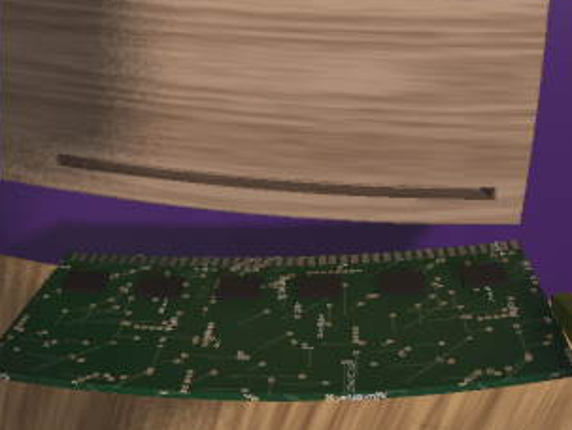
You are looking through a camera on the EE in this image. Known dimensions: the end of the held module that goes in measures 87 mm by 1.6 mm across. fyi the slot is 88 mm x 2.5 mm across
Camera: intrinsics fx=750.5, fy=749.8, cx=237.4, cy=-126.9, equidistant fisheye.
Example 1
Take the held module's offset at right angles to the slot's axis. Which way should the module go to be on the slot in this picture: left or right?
left
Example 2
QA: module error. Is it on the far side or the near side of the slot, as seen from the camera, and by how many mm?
Far side, 11.6 mm
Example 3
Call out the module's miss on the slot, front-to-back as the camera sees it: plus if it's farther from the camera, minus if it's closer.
+11.6 mm
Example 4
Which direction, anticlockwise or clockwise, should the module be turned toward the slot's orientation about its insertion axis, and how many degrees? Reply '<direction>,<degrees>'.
clockwise,7
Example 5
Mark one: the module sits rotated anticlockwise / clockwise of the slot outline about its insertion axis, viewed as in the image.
anticlockwise
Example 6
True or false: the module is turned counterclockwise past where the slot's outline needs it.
True
